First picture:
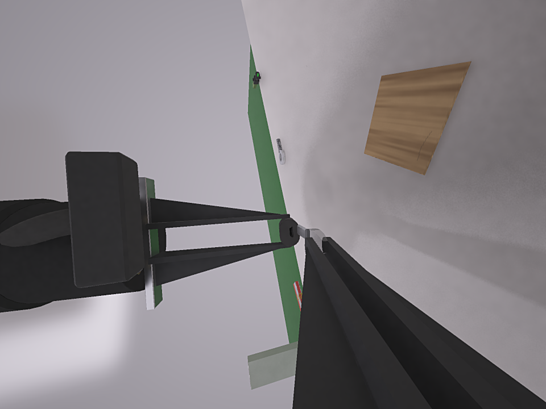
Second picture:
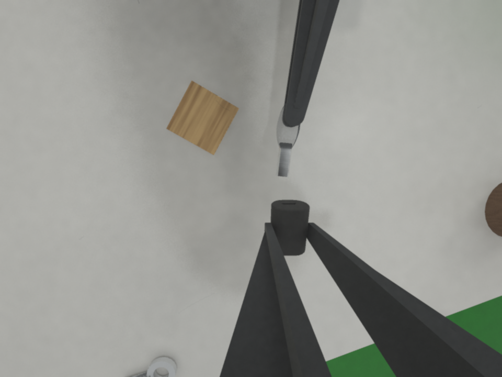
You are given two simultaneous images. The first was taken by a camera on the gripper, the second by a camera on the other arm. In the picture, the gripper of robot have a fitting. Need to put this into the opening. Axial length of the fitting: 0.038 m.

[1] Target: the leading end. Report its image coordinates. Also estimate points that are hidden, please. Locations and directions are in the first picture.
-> (298, 229)
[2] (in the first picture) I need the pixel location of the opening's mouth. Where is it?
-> (291, 232)
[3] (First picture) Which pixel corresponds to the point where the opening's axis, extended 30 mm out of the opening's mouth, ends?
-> (295, 239)
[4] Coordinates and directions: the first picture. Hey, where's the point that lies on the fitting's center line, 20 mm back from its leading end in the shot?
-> (310, 237)
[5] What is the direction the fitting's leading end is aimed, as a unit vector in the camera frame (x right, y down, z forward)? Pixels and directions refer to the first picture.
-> [-0.21, -0.09, 0.97]
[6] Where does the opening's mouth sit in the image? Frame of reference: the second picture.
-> (288, 203)
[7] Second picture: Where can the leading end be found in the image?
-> (282, 176)
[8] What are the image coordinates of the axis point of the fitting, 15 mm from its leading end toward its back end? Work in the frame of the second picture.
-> (285, 148)
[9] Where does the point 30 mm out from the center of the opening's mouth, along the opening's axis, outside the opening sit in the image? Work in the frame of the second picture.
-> (292, 146)
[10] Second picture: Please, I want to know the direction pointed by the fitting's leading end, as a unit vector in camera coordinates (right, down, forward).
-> [-0.10, 0.99, 0.07]
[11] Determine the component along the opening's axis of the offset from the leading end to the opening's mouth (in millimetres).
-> 14.2
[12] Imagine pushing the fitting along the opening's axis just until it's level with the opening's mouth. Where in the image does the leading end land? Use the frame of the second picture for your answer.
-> (280, 201)
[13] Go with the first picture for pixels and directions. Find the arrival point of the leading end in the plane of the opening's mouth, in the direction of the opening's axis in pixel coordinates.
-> (295, 226)
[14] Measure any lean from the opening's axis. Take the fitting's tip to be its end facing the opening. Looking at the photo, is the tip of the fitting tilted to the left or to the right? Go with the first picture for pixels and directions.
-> To the left.
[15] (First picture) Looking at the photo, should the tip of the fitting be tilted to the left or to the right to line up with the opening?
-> To the right.
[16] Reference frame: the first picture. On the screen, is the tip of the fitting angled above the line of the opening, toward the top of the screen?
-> Yes
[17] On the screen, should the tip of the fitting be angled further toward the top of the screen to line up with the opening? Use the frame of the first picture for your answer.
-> No
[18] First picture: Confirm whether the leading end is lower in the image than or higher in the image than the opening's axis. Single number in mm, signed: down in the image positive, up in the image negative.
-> -3.9
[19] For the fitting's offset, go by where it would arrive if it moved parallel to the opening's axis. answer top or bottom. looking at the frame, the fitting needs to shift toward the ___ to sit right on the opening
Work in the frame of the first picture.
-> bottom
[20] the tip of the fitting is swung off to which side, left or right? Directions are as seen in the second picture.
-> left
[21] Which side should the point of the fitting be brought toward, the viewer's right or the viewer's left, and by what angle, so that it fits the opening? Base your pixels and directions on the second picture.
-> The viewer's right, 3°
